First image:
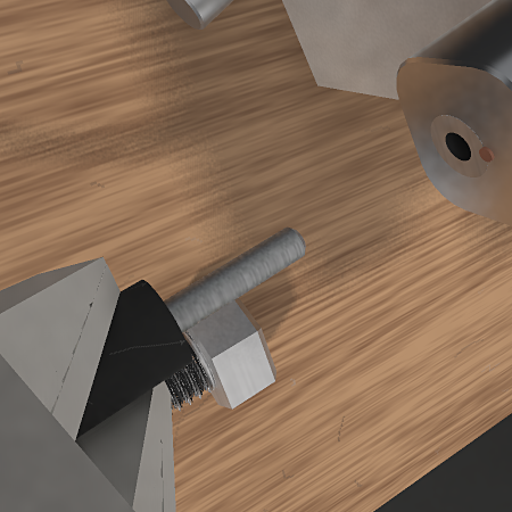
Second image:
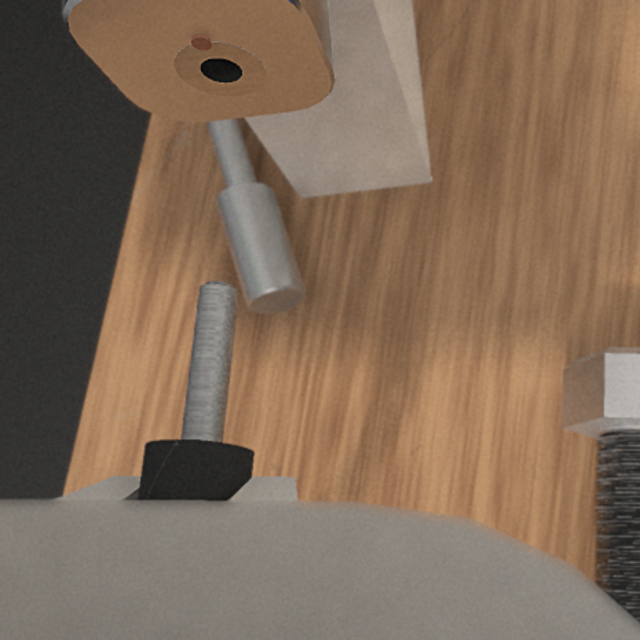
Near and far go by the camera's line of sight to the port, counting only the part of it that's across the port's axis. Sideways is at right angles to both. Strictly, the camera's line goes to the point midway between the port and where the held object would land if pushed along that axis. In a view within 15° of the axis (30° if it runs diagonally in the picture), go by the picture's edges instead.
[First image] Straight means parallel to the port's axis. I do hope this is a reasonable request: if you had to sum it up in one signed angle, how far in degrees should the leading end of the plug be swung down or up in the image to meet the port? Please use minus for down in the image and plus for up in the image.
+5°
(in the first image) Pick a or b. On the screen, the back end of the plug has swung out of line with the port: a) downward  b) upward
b
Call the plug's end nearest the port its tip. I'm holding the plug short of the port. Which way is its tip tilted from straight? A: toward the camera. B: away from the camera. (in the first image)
B
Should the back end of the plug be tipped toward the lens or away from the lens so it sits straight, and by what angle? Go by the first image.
Away from the lens, 7°
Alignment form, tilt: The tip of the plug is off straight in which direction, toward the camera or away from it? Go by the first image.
The tip is off straight by 7° away from the camera.
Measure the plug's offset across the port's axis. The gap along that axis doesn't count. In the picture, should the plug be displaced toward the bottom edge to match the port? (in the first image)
Yes
